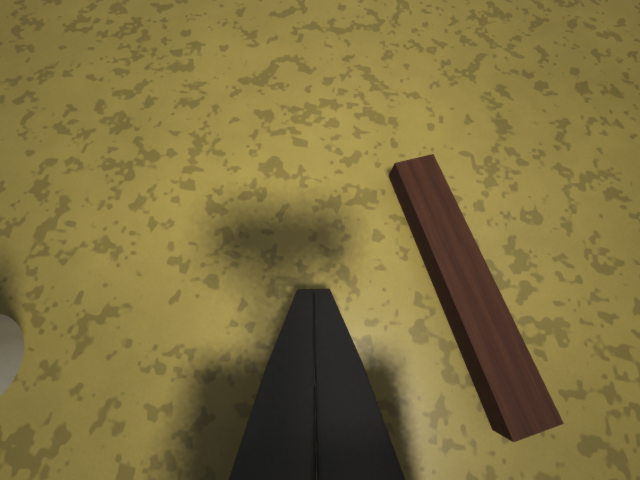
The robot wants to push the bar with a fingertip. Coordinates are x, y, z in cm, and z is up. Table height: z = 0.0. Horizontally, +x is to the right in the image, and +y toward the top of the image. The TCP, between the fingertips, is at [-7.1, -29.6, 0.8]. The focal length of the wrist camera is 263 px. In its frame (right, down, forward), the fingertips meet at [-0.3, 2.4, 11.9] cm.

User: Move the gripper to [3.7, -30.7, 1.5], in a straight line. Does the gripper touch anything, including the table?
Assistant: Yes.

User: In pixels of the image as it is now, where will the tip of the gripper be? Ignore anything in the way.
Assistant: [570, 318]
